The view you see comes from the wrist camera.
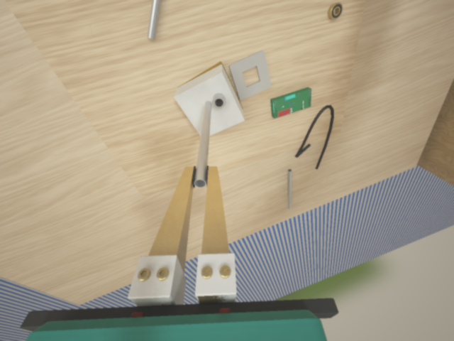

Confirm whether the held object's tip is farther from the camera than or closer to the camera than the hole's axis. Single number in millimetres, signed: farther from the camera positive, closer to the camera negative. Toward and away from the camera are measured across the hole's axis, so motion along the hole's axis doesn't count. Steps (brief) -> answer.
Tip at (208, 104), hole at (219, 102)
Gap along the axis ≈ 10.1 mm
Pushed straight in, it lands at (208, 100)
Its miss has a component of 1.0 px closer to the camera
Scale that way ≈ 0.73 px/mm
Offset = 1.0 / 0.73 = 1.4 mm
=> -1.4
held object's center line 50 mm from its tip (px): (206, 124)
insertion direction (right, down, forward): [-0.04, -0.67, 0.74]
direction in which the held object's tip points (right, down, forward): [-0.04, -0.67, 0.74]
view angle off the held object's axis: 25°
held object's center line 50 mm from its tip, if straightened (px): (206, 124)
